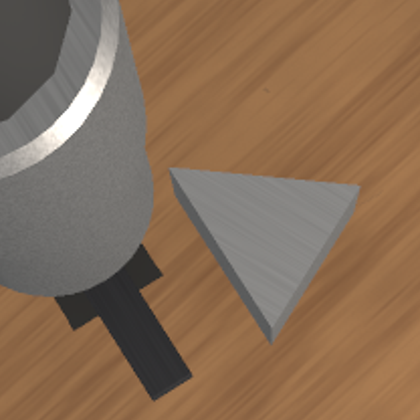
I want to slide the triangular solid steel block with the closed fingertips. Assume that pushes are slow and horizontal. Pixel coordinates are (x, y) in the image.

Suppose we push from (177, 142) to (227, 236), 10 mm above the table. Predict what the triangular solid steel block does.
It slides, and turns counterclockwise by about 40° (seen from above).
